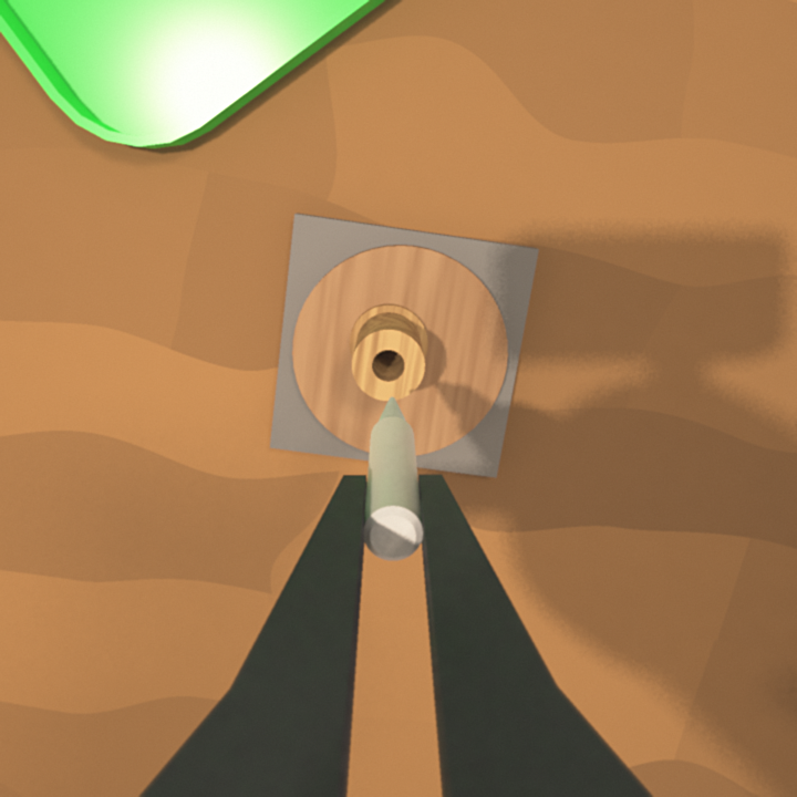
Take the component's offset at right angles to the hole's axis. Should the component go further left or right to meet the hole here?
left
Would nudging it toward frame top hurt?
No
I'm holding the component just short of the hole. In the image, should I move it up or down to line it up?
up
